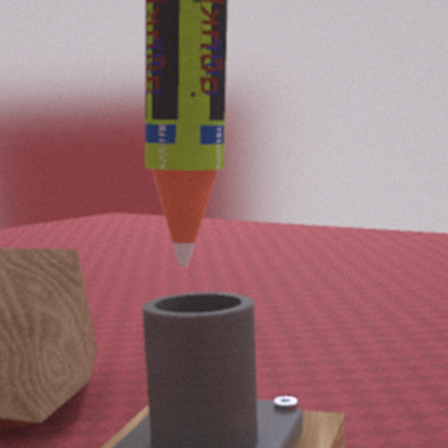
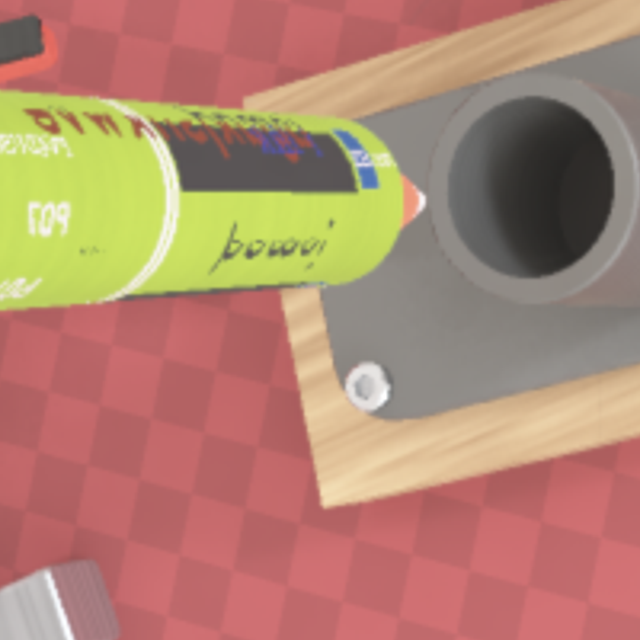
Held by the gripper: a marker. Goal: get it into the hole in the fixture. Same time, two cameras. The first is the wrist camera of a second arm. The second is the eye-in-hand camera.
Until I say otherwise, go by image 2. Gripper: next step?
Swing the marker's rear end 2.9° up in the image, pivoting on its leading end. Move the marker 3.3 mm up in the image and 8.5 mm toward the camera. Then push it straight in.
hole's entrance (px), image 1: (198, 303)
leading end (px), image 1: (183, 266)
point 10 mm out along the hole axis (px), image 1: (196, 261)
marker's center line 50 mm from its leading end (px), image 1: (186, 32)
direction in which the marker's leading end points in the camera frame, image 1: [-0.02, 0.96, 0.27]
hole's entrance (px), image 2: (529, 187)
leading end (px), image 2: (418, 201)
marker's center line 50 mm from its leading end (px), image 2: (182, 200)
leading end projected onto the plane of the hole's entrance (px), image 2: (459, 206)
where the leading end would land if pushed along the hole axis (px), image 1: (185, 311)
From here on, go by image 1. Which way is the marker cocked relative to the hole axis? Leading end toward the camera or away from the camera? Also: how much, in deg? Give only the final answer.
away, 0.4°
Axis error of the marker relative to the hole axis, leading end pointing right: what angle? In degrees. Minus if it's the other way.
-3.5
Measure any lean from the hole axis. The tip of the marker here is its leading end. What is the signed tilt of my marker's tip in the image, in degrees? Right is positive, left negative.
-3.5°
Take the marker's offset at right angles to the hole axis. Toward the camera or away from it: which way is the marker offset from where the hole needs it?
Toward
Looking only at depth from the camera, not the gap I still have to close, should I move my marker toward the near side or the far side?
Toward the far side.
